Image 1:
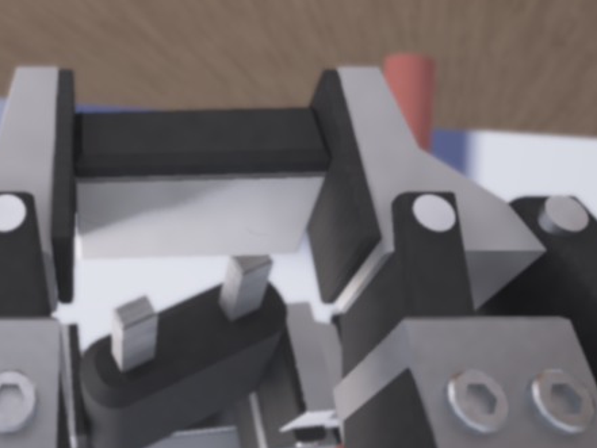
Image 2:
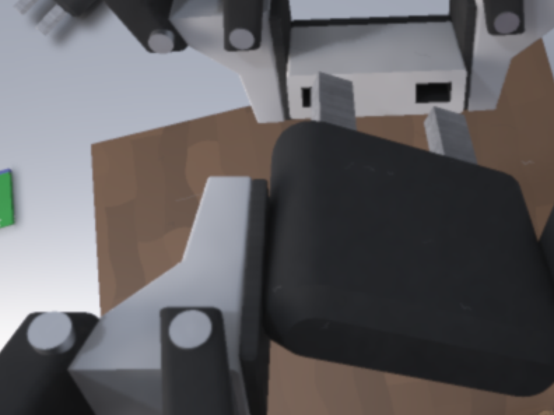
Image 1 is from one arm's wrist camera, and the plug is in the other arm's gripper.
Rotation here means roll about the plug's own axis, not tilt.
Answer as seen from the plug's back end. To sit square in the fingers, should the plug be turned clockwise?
No

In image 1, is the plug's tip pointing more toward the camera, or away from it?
Toward
